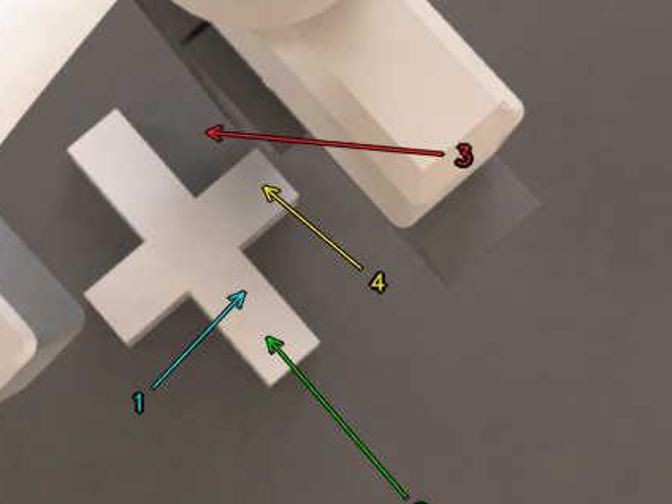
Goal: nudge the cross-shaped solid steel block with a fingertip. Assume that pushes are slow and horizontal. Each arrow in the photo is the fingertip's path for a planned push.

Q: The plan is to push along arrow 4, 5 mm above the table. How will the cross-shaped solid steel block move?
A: It slides, and turns counterclockwise by about 20° (seen from above).
